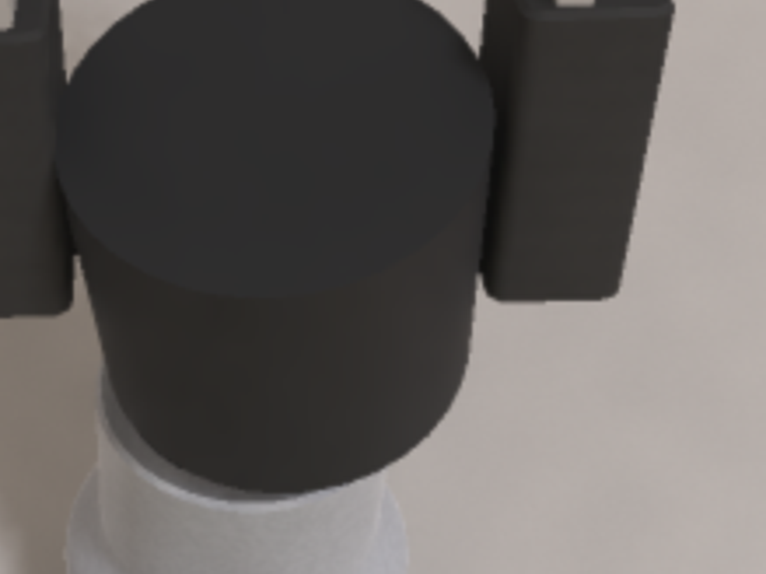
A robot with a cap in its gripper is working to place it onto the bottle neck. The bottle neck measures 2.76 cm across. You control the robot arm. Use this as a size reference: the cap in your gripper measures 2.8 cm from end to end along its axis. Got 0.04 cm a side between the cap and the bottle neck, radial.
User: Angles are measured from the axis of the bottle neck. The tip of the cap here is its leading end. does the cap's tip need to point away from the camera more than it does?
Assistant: no
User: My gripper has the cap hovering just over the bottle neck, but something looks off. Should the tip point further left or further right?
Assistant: Further left.
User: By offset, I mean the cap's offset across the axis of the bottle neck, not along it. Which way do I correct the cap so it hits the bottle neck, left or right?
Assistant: left
